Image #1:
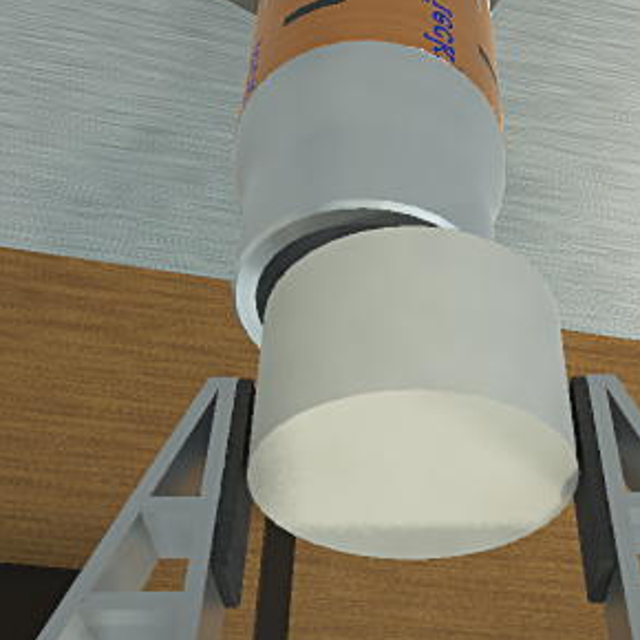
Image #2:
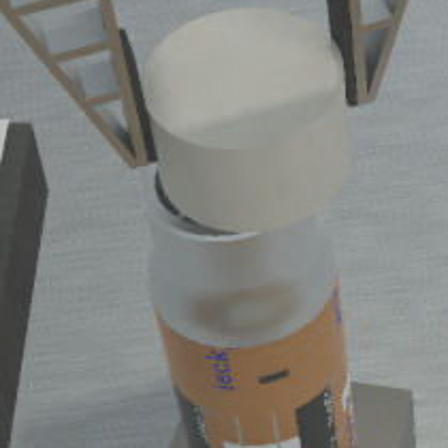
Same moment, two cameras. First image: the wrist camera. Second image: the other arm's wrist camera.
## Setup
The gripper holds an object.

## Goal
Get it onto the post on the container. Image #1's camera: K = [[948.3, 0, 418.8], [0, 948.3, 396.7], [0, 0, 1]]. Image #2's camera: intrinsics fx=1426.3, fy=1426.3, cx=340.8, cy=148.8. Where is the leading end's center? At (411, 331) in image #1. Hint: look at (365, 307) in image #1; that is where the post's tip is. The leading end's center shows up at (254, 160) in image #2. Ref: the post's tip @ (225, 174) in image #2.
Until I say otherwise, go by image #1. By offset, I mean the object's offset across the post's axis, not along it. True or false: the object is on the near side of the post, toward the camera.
False
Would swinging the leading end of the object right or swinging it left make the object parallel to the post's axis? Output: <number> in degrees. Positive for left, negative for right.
0
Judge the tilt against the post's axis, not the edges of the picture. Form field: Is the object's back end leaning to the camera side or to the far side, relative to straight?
The back end leans 3° to the far side.
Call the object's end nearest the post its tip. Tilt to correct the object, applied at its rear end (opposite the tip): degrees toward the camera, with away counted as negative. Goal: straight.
3°
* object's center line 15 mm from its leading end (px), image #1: (412, 410)
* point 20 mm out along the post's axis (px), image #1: (362, 409)
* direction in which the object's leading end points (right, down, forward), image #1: [-0.01, -0.81, 0.58]
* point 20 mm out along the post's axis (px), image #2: (214, 112)
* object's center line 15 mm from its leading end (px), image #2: (248, 115)
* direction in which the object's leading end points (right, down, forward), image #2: [0.05, 0.69, 0.73]
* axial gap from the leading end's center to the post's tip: 3.5 mm
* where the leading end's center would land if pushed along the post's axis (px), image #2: (256, 170)
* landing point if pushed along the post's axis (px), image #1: (411, 314)
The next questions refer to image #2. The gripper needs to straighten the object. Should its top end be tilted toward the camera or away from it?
away
